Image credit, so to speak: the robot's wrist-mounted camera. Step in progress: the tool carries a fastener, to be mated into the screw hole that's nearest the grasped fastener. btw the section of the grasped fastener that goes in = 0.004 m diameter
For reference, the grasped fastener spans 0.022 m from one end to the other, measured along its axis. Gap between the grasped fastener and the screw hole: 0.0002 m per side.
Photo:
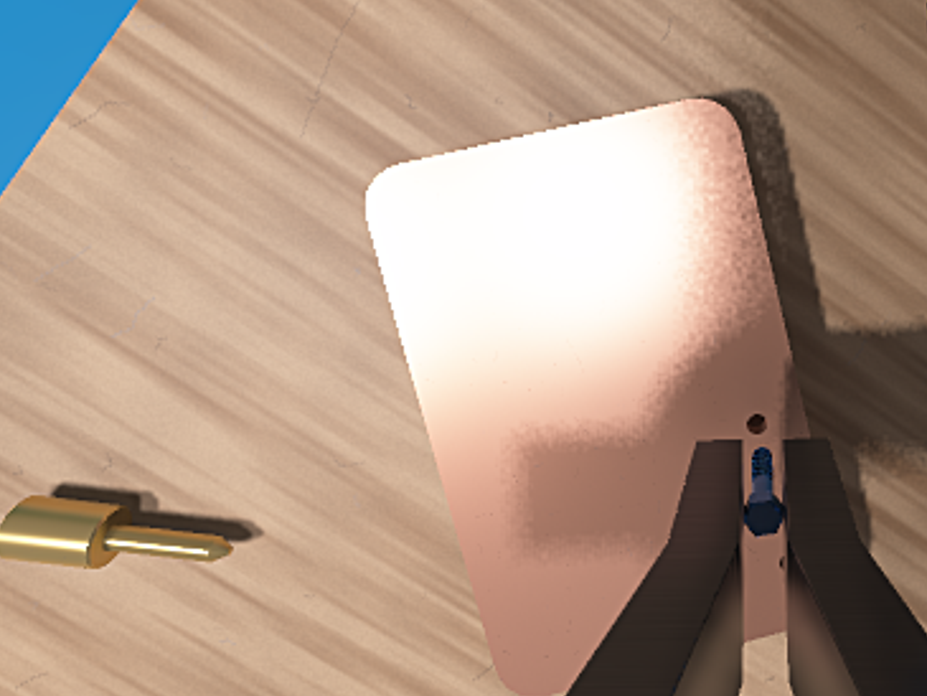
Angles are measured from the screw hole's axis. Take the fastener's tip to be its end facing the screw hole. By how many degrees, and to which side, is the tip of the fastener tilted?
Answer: 5° to the right
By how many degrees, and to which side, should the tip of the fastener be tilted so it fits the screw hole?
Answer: 5° to the left
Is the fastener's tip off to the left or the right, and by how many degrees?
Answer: The right, 5°
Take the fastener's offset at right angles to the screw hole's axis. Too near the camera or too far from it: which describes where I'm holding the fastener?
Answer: Too far from it.
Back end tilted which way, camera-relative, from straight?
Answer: Away from the camera.
